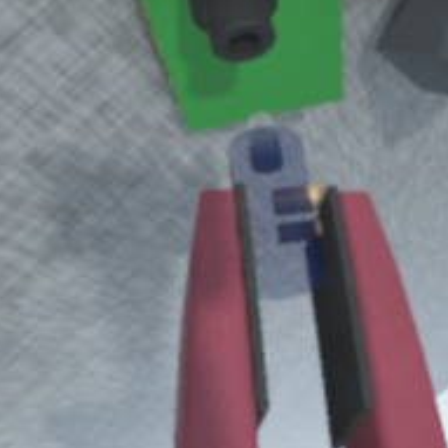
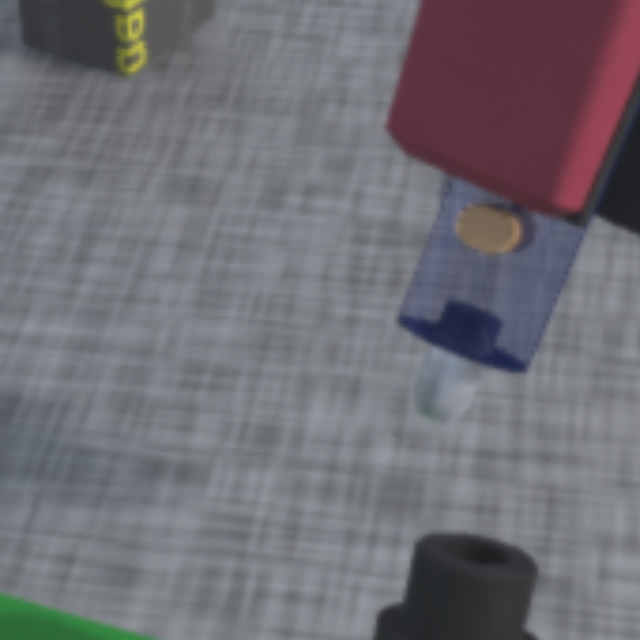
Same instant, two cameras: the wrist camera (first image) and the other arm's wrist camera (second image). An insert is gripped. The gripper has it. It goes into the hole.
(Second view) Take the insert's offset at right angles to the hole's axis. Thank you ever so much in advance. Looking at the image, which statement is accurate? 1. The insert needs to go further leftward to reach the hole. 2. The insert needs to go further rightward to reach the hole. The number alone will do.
2

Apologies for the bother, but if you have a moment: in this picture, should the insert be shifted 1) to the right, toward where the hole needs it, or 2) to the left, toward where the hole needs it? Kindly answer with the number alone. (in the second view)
1

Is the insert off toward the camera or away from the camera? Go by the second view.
away from the camera

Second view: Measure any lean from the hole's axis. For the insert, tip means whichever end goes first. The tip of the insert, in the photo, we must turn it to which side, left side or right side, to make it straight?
right

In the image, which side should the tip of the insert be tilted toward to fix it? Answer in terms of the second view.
Right
